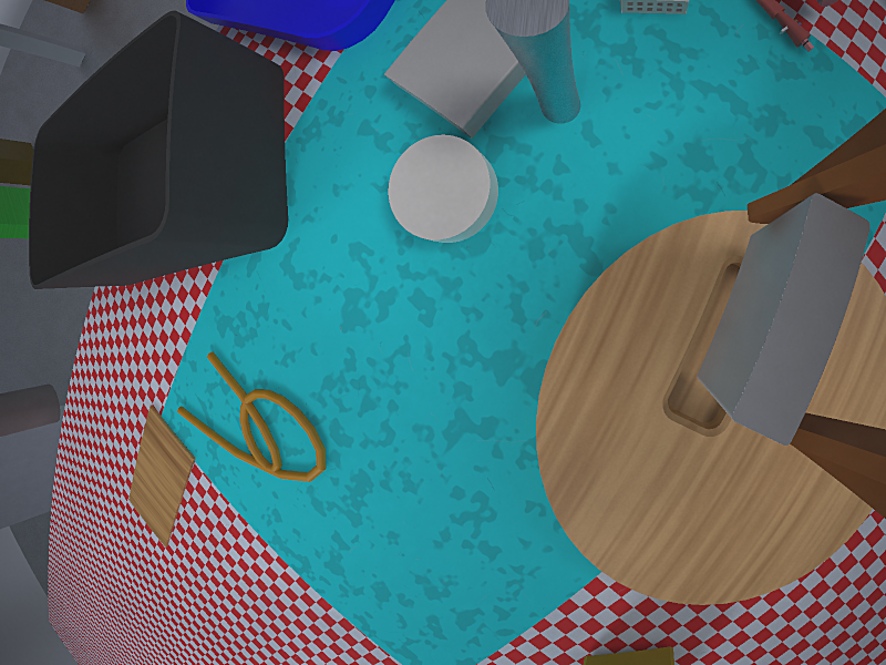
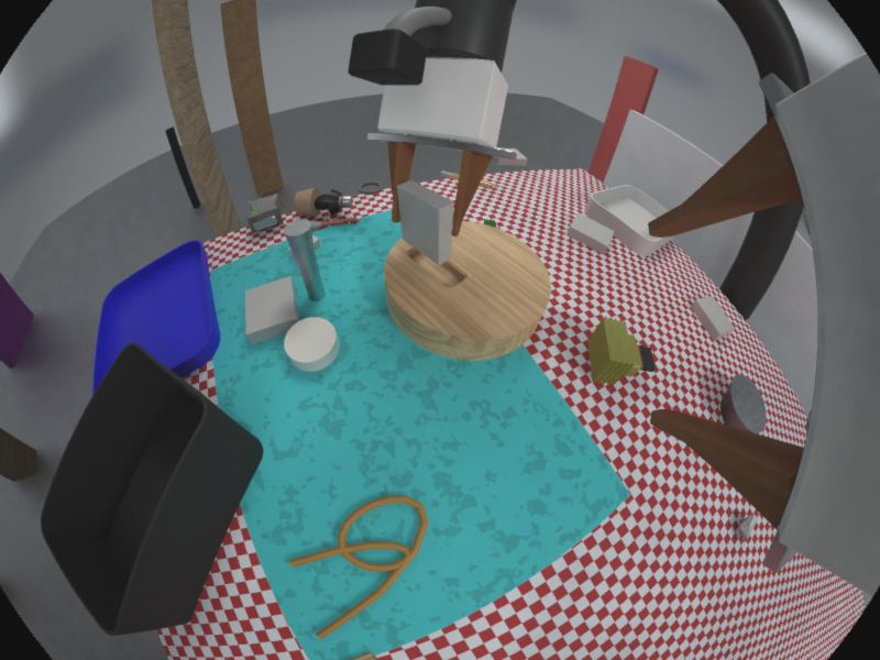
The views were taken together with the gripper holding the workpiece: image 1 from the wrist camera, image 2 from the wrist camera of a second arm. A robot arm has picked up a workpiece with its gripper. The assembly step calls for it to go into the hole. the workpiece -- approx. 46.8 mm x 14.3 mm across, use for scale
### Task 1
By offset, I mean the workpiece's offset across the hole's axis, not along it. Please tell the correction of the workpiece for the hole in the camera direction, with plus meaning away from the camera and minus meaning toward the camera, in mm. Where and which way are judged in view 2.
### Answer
-6.9 mm

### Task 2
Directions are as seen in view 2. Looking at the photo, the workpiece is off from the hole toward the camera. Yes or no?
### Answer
No

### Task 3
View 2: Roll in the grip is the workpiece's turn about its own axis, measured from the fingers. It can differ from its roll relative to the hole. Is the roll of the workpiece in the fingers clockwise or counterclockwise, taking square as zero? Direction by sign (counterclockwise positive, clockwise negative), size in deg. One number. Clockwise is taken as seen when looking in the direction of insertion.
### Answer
-24

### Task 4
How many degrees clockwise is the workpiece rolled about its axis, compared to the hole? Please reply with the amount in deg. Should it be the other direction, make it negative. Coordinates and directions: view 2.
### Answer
-1

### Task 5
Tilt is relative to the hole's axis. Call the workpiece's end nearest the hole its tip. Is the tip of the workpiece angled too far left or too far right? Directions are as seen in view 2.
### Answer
Too far right

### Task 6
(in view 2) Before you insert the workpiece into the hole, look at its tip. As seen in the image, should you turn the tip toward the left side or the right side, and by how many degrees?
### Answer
The left side, 4 degrees

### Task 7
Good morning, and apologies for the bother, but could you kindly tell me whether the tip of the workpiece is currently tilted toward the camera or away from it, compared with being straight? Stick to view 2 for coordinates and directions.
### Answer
Away

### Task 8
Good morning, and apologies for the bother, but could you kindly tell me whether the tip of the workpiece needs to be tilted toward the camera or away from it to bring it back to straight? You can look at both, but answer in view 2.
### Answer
Toward
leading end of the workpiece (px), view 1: (746, 315)
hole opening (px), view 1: (727, 348)
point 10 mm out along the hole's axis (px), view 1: (735, 352)
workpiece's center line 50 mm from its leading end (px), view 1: (804, 319)
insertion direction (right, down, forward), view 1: [0.35, -0.08, 0.93]
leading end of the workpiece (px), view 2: (425, 247)
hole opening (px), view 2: (436, 263)
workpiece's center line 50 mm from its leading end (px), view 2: (424, 197)
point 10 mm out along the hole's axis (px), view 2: (436, 254)
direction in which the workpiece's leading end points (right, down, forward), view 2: [0.00, 0.56, 0.83]
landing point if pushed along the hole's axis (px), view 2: (425, 257)
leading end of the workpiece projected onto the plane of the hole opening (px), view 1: (736, 312)
